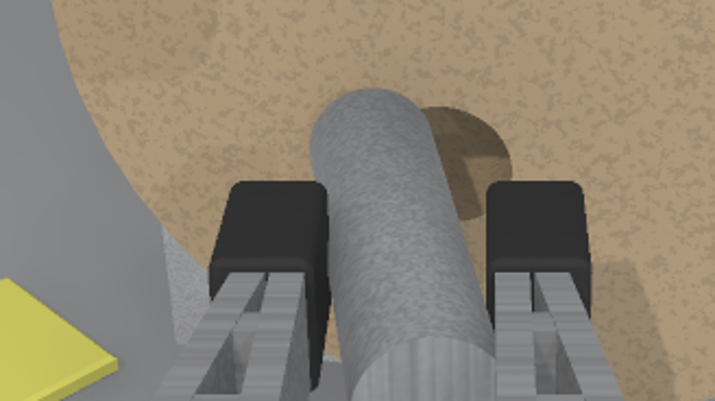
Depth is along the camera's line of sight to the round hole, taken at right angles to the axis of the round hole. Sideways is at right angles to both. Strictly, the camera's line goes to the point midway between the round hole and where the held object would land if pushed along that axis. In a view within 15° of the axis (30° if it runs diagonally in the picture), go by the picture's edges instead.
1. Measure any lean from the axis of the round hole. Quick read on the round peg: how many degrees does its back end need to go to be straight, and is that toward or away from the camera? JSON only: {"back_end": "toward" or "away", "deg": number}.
{"back_end": "away", "deg": 14}
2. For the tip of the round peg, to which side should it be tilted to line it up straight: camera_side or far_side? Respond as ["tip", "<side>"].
["tip", "camera_side"]
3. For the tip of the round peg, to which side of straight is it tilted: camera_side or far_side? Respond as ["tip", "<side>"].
["tip", "far_side"]
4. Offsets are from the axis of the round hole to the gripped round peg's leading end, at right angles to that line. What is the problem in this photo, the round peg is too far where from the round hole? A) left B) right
A
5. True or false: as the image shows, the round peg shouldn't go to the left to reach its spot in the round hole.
True
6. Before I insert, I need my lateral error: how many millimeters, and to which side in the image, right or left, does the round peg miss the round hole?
8 mm, left
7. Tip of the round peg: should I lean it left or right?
Right.
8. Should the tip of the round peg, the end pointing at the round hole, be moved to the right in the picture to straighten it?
Yes
